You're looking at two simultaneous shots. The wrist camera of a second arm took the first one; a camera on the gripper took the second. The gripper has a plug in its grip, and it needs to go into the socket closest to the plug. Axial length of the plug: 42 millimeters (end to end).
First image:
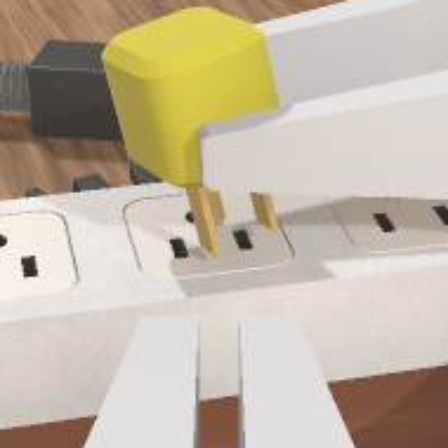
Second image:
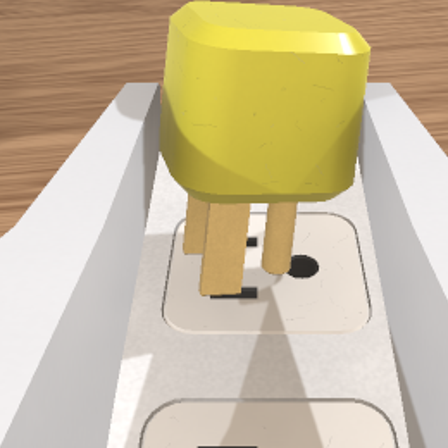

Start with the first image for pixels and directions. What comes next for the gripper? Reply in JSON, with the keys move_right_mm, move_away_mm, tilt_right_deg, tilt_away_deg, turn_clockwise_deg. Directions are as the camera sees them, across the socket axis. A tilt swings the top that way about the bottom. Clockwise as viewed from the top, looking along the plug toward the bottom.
{"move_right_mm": -4.4, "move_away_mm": 3.3, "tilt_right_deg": 12, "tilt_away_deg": -4, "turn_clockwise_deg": 16}
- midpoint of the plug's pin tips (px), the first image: (227, 230)
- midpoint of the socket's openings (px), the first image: (205, 231)
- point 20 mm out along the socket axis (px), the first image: (203, 141)
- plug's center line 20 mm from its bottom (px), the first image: (204, 138)
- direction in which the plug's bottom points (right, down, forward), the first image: [0.22, 0.91, 0.35]
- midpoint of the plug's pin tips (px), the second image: (240, 270)
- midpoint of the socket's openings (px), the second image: (265, 266)
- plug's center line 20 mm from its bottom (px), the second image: (254, 152)
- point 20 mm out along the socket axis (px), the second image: (266, 160)
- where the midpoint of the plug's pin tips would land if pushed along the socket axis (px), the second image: (240, 281)
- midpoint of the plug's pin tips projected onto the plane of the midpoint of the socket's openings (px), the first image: (228, 239)
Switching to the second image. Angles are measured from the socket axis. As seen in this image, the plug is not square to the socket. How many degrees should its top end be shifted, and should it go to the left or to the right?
6 degrees, to the left
